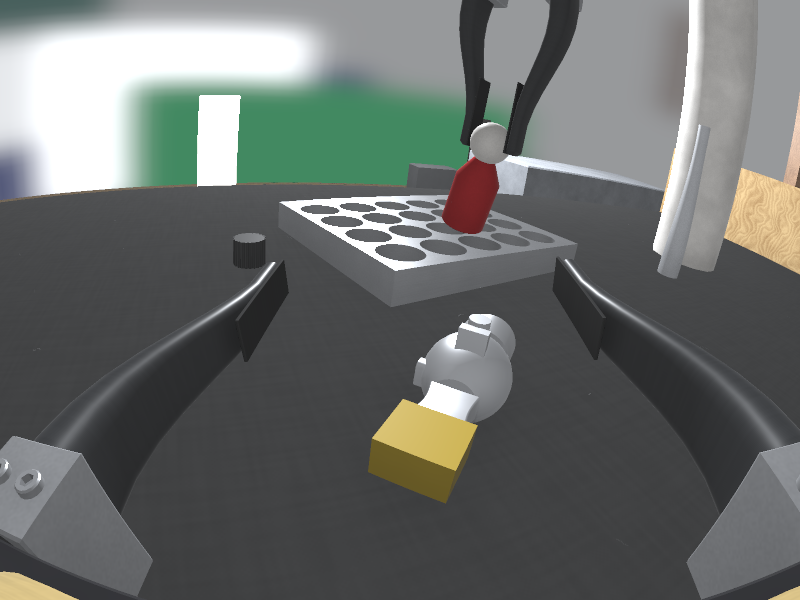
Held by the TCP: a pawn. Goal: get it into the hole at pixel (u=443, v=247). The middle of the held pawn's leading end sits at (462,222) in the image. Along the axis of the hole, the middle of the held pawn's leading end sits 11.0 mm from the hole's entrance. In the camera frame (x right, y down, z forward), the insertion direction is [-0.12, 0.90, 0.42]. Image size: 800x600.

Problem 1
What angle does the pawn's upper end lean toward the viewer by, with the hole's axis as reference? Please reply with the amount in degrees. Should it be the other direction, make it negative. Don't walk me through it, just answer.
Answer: 13
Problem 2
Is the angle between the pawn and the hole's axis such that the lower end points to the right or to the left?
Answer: left
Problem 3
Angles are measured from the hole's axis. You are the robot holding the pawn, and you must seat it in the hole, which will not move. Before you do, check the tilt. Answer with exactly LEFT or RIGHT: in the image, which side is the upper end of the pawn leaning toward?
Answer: RIGHT
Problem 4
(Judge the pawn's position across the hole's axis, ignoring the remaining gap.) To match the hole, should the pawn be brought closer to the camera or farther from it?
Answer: Closer
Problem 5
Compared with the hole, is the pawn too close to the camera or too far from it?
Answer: Too far
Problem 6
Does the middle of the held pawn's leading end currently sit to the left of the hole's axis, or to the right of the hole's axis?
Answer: right
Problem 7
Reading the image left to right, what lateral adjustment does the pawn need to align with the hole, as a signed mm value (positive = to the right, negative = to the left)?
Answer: -8.5 mm
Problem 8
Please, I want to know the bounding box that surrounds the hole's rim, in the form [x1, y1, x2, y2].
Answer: [419, 239, 466, 255]
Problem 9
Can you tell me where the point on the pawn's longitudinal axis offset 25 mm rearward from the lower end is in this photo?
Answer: (475,186)
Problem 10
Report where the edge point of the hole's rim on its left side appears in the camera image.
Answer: (419,243)
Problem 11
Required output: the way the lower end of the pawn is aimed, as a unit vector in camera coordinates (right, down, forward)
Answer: [-0.24, 0.75, 0.62]
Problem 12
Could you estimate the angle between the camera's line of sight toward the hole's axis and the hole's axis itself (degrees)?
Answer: 73°
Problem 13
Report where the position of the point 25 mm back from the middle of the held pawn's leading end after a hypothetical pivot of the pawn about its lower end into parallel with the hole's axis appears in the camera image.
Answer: (468,182)
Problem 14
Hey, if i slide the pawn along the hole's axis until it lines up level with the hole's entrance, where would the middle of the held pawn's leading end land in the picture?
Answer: (459,239)
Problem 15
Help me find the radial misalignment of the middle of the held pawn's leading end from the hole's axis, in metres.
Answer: 0.0233 m
